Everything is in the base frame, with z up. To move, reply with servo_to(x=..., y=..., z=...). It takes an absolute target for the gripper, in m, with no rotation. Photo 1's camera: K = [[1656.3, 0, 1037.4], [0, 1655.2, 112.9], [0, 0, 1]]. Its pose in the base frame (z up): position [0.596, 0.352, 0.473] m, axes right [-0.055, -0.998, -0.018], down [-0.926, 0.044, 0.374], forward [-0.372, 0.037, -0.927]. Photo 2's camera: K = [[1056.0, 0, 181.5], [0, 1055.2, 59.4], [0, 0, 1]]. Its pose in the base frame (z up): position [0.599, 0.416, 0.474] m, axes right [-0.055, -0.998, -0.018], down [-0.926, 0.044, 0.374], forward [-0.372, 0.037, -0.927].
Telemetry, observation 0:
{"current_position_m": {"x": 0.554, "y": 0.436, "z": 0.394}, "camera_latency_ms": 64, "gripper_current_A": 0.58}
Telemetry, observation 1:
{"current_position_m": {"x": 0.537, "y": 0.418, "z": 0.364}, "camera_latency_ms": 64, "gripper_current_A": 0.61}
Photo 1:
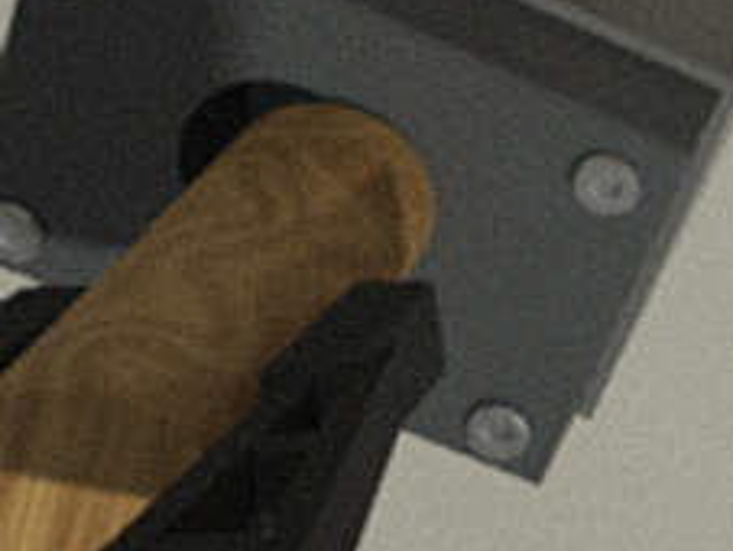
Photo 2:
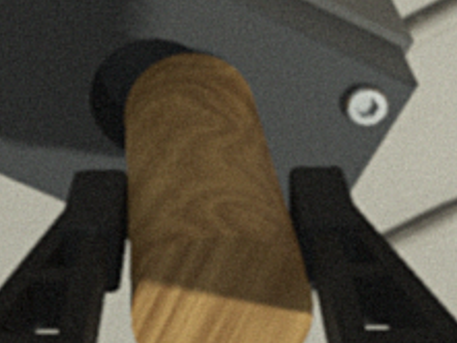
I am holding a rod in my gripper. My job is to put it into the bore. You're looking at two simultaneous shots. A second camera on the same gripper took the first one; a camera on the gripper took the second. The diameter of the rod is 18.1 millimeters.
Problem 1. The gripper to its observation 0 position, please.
servo_to(x=0.554, y=0.436, z=0.394)

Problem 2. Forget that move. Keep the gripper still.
servo_to(x=0.537, y=0.418, z=0.364)

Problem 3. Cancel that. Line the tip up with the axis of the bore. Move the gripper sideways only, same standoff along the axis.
servo_to(x=0.539, y=0.423, z=0.364)
